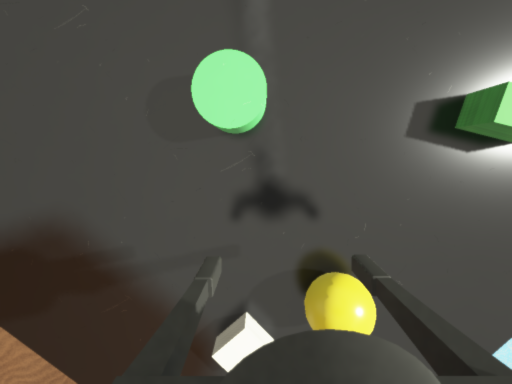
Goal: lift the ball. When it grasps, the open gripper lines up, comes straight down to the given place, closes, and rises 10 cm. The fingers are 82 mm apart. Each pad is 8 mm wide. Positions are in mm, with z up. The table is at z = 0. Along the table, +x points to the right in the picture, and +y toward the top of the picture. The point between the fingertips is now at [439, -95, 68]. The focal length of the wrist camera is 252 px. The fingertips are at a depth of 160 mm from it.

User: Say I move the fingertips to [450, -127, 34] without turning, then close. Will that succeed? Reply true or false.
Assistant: false
